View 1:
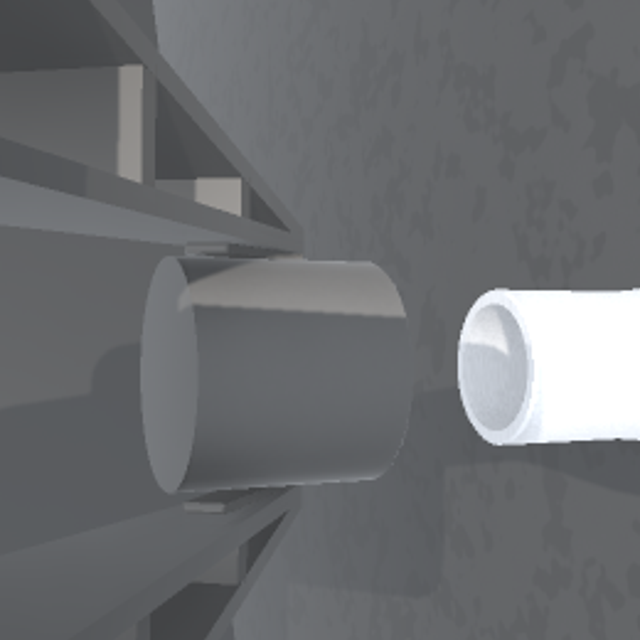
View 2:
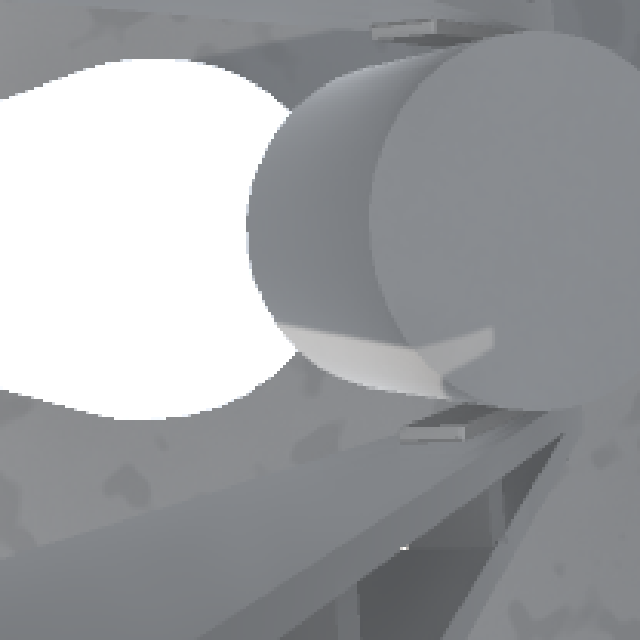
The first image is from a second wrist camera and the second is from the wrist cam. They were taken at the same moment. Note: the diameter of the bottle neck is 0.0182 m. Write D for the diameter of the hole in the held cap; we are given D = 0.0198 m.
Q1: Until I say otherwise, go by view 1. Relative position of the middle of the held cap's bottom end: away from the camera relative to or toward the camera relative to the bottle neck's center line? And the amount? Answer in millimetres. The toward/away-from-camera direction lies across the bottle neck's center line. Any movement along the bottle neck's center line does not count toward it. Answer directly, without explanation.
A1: 0.6 mm toward
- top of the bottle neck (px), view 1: [493, 367]
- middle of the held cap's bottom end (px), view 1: [366, 370]
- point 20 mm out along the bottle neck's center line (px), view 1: [335, 369]
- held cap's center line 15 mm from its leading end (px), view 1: [233, 372]
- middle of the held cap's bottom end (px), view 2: [404, 225]
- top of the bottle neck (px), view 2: [328, 229]
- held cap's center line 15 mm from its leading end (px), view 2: [497, 221]
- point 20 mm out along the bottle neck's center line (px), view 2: [431, 225]
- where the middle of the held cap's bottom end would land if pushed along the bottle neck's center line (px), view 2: [321, 229]
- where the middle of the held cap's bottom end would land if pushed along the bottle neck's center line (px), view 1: [496, 367]
